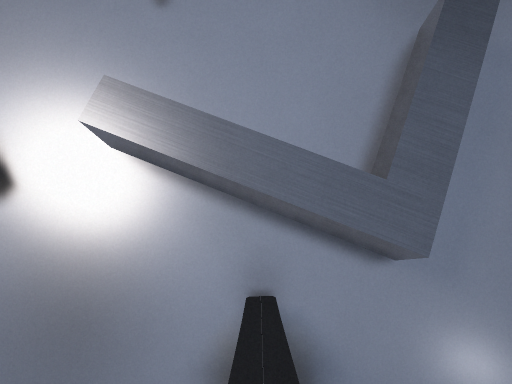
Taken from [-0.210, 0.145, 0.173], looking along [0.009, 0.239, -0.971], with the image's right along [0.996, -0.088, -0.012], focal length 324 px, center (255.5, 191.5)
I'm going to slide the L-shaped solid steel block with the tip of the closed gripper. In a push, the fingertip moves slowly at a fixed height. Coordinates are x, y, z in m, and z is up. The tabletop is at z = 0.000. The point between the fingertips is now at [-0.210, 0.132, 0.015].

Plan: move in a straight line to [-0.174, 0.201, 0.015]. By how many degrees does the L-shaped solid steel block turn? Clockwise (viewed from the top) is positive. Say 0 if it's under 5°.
0

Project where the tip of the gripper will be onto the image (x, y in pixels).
[318, 152]

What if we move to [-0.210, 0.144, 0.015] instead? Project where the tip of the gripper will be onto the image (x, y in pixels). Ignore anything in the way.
[258, 273]
